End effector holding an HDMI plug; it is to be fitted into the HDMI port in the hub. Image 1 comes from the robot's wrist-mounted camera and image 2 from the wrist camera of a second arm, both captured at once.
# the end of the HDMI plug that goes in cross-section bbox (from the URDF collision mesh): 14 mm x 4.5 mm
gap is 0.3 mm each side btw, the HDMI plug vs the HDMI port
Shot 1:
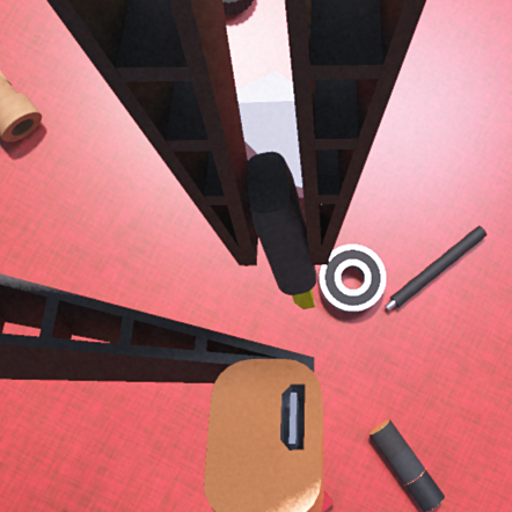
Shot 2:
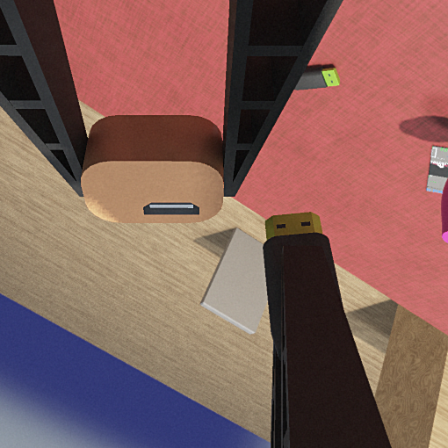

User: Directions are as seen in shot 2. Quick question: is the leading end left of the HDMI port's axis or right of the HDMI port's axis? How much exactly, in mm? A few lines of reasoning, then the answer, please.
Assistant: Leading end at [291, 218], HDMI port at [171, 208]
Gap along the axis ≈ 2.2 mm
Pushed straight in, it lands at [290, 212]
Its miss has a component of 119.3 px right
Scale that way ≈ 3.85 px/mm
Offset = 119.3 / 3.85 = 31.0 mm
So: Right, 31.0 mm

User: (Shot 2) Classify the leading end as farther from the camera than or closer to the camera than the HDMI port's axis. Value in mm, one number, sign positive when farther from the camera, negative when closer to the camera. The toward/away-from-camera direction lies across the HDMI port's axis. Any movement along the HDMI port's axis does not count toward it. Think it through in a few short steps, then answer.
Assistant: Shot 2: leading end at [291, 218], HDMI port at [171, 208]
Shot 1: leading end at [301, 283], HDMI port at [292, 416]
Let g be the gap along the axis, d the offset away from shot 2's camera, and s the offset to the right in shot 2
s ≈ 30.9 mm
In shot 2 it looks 1.3 mm out along the axis: 0.78 g + 0.62 d - 0.09 s = 1.3
In shot 1 it looks 7.5 mm across the axis (right is positive): 0.99 d + 0.13 s = 7.5
Solving: g = 2.4 mm, d = 3.5 mm
So: 3.5

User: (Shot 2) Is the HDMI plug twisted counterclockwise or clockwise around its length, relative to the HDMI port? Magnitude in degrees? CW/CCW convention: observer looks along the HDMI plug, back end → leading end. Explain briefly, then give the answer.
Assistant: Across its leading end, its midline runs from [264, 221] to [319, 216]
Matched to the HDMI port, that would run from [264, 218] to [318, 219]
So it's rolled about 8° counterclockwise
So: Counterclockwise, 8 deg

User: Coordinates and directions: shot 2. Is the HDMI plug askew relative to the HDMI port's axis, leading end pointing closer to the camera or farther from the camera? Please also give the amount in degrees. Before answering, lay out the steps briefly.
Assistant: If it were straight, the HDMI plug would be seen about 53° from end-on
It's seen about 47° from end-on
Its back end leans 53 - 47 = 6° closer to the camera, so its leading end points farther from the camera
So: Farther, 6 deg
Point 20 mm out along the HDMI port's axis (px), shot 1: [286, 381]
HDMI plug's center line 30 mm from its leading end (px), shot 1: [276, 209]
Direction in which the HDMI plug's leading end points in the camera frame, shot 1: [0.12, 0.49, 0.86]
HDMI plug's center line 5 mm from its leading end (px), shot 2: [293, 233]
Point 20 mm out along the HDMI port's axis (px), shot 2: [168, 274]
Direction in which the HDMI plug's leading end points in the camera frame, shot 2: [0.00, -0.70, 0.71]
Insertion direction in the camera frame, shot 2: [0.00, -0.78, 0.63]
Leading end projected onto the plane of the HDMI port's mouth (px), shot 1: [302, 288]
